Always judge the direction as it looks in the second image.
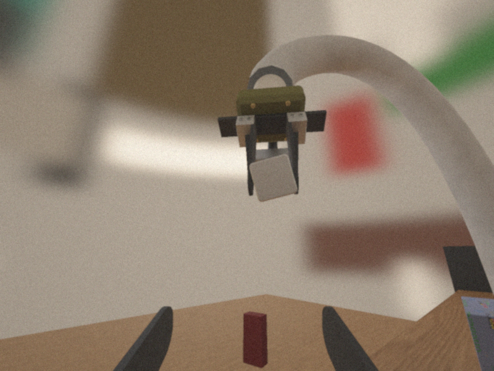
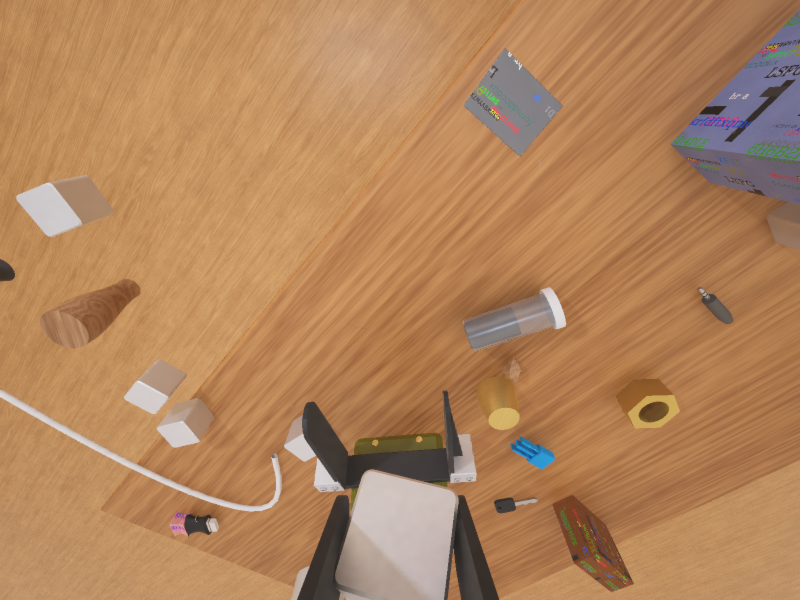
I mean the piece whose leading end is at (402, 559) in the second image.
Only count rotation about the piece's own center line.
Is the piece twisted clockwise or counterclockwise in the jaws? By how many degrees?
13.3° clockwise
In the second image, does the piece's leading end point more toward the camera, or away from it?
away
